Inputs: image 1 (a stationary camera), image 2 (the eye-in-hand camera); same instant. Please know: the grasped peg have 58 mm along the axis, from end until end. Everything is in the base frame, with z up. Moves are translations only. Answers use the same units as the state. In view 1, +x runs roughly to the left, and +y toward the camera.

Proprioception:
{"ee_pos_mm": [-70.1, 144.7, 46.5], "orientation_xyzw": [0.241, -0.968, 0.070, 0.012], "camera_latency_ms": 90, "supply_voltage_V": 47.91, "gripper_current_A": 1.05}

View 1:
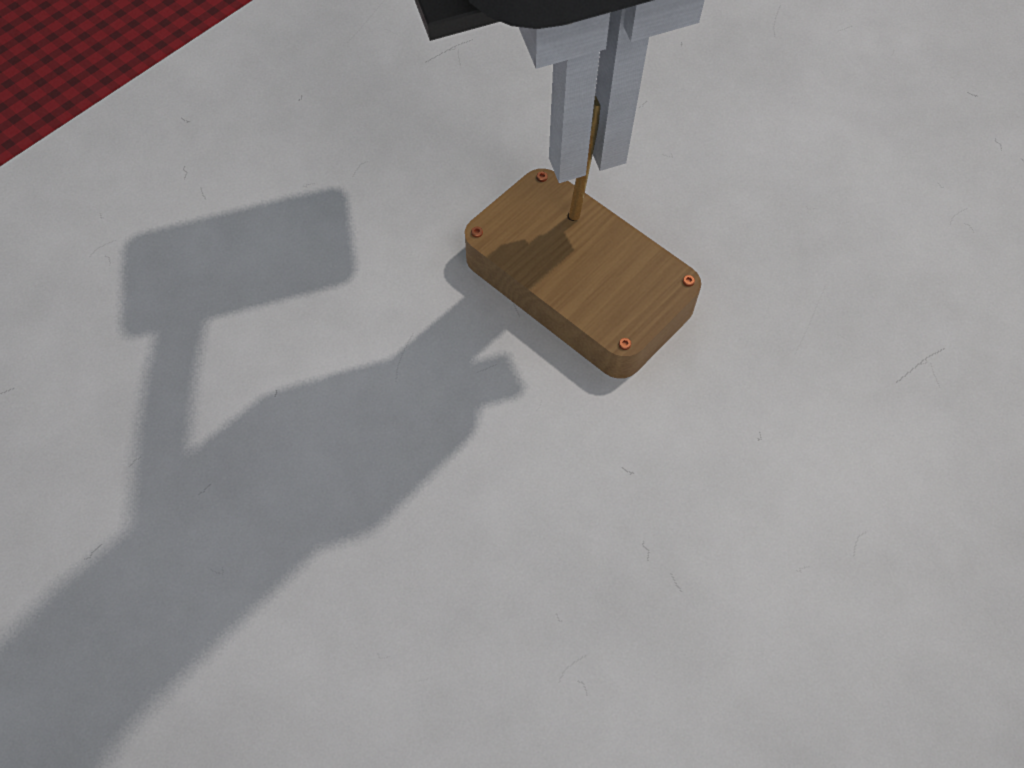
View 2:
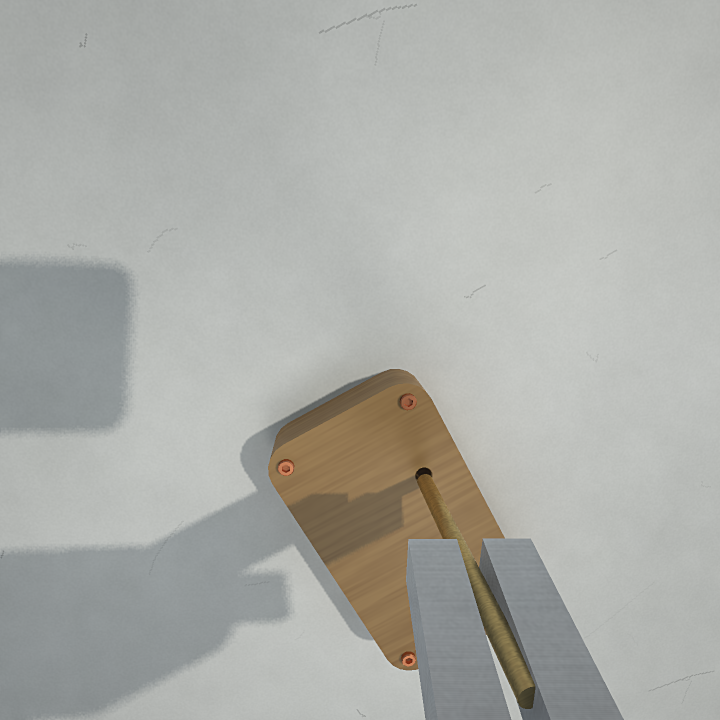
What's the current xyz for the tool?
[-70.1, 144.7, 46.5]
